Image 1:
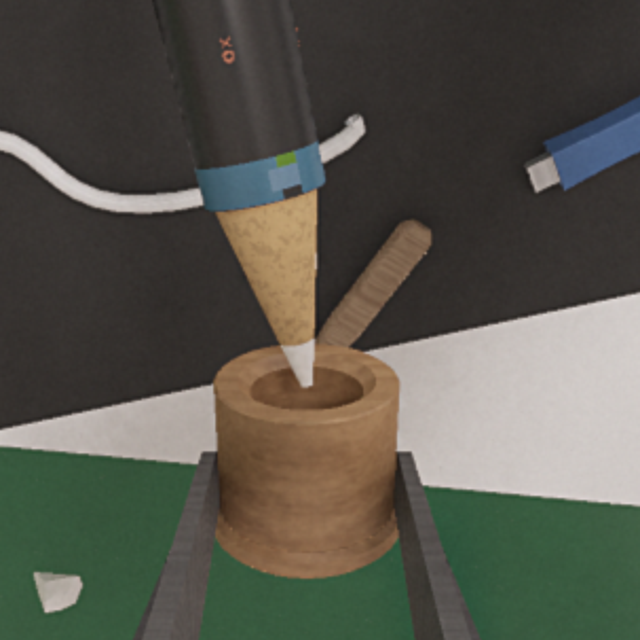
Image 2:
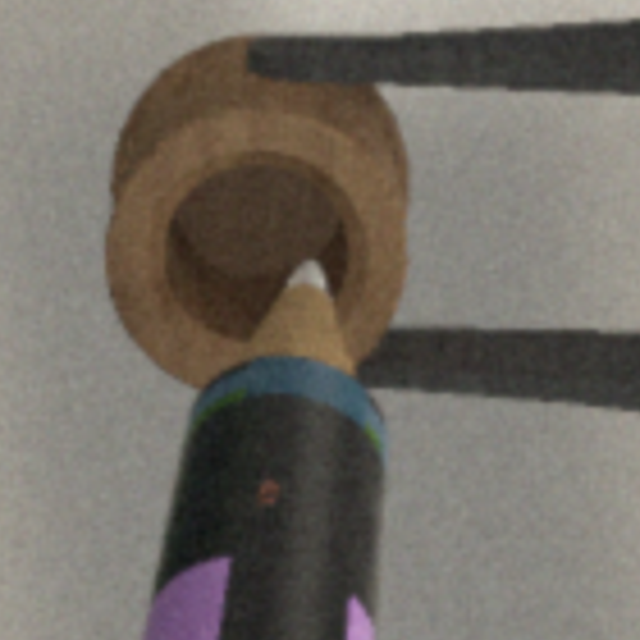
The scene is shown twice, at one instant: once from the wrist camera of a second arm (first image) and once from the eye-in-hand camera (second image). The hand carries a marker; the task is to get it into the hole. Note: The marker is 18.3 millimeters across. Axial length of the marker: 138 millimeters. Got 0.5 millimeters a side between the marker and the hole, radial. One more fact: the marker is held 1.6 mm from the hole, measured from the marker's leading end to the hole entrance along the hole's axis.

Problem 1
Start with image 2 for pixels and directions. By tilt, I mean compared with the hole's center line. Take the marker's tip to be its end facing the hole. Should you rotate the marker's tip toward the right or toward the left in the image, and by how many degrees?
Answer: Toward the left, 4°
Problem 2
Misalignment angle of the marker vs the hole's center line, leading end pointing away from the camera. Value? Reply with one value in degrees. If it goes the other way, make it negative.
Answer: -12
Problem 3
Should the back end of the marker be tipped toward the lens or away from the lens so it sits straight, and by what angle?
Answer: Toward the lens, 12°
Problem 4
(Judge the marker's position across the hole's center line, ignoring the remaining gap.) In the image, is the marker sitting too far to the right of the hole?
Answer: Yes
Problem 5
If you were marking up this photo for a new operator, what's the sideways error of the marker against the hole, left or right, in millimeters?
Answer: Right, 5.6 mm
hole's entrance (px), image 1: (306, 379)
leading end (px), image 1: (306, 384)
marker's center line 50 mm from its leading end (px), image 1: (233, 53)
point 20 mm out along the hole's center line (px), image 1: (306, 262)
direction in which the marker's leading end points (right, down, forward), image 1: [0.20, 0.89, 0.41]
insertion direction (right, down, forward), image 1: [0.00, 0.88, 0.48]
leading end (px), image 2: (309, 267)
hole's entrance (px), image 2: (255, 261)
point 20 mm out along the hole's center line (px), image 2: (251, 330)
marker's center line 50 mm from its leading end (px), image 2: (268, 577)
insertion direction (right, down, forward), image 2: [0.06, -0.47, 0.88]
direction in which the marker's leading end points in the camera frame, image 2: [0.13, -0.64, 0.76]
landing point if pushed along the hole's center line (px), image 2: (309, 262)
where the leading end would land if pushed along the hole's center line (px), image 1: (306, 393)
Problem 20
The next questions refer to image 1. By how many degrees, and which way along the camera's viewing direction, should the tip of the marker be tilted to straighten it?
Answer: 4° away from the camera
